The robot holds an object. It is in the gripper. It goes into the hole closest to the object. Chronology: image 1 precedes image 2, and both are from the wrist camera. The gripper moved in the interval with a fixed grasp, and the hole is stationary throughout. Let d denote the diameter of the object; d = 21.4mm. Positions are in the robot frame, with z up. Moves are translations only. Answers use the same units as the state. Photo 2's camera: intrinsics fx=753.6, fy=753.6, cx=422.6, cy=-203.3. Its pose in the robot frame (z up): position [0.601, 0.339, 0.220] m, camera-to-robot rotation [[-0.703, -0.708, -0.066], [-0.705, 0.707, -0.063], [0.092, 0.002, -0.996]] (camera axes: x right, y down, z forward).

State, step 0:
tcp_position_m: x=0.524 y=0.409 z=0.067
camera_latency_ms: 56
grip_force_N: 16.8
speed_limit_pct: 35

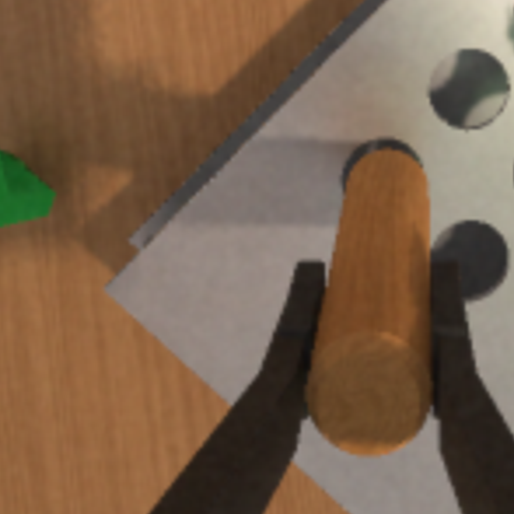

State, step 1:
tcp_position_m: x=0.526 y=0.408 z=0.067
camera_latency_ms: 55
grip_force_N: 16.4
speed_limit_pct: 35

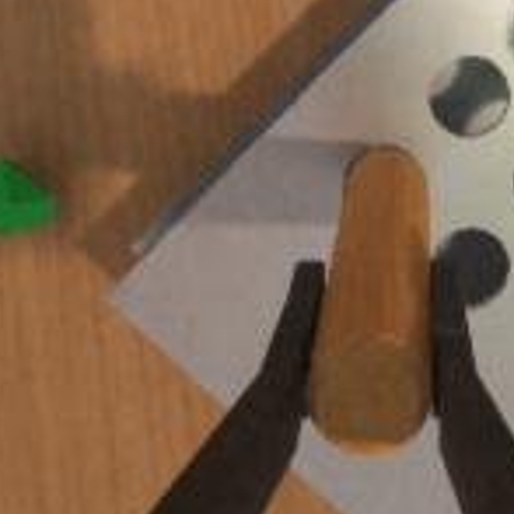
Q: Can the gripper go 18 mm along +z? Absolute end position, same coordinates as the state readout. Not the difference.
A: x=0.526 y=0.408 z=0.085

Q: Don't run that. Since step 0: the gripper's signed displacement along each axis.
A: x=0.002 y=-0.001 z=0.000
